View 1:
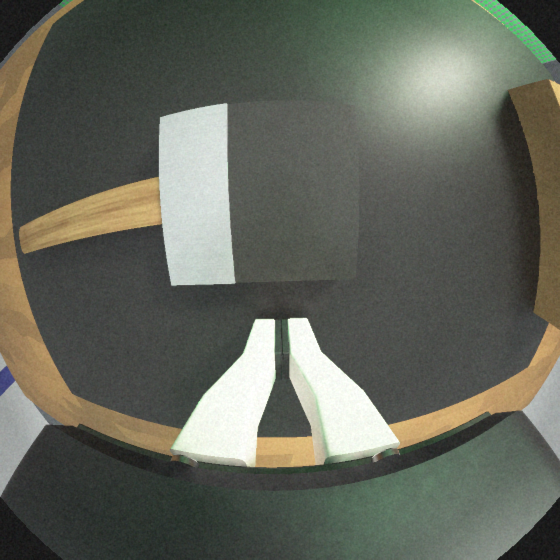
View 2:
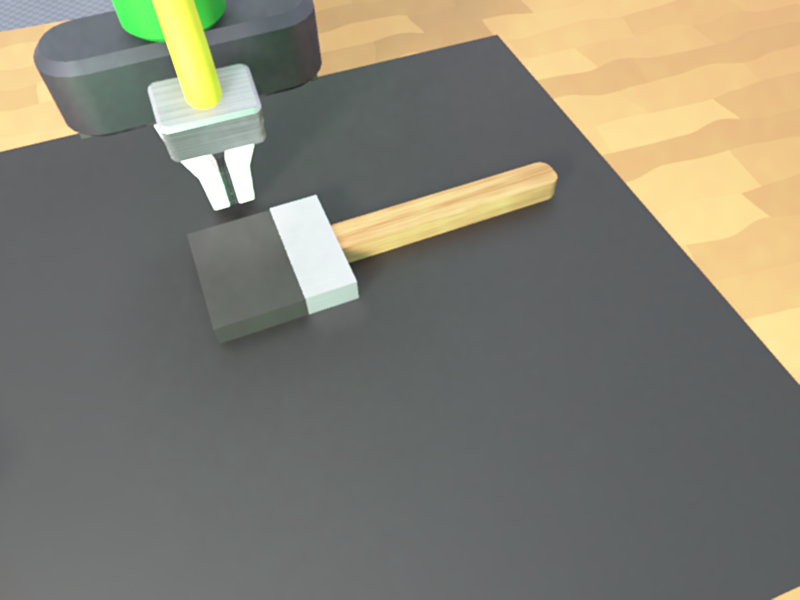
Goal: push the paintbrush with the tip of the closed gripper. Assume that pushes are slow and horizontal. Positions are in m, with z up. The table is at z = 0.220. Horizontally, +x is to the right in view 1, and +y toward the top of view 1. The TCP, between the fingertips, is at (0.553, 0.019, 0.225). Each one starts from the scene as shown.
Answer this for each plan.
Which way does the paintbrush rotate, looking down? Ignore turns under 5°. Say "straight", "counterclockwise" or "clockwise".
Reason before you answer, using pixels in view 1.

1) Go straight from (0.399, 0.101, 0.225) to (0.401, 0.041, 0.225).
Center of mass: (168, 200)
Path: (34, 193) to (48, 283)
Looking along the push, its line passes 0.109 m right of the center of mass.
Pushing on the right turns it counterclockwise.
Answer: counterclockwise

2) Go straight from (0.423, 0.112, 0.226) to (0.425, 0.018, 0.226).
Center of mass: (168, 200)
Path: (49, 165) to (74, 318)
Looking along the push, its line passes 0.085 m right of the center of mass.
Pushing on the right turns it counterclockwise.
Answer: counterclockwise

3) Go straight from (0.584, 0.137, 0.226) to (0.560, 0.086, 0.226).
Center of mass: (168, 200)
Path: (356, 65) to (299, 168)
Looking along the push, its line passes 0.042 m left of the center of mass.
Pushing on the left turns it clockwise.
Answer: clockwise

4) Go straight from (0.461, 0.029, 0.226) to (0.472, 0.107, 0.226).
Center of mass: (168, 200)
Path: (106, 305) to (102, 149)
Looking along the push, its line passes 0.041 m left of the center of mass.
Pushing on the left turns it clockwise.
Answer: clockwise

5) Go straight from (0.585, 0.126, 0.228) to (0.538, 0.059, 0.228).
Center of mass: (168, 200)
Path: (361, 82) to (240, 241)
Looking along the push, its line passes 0.034 m left of the center of mass.
Pushing on the left turns it clockwise.
Answer: clockwise

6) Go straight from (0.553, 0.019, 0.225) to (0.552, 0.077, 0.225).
Center of mass: (168, 200)
Path: (281, 332) to (277, 192)
Looking along the push, its line passes 0.043 m right of the center of mass.
Pushing on the right turns it counterclockwise.
Answer: counterclockwise
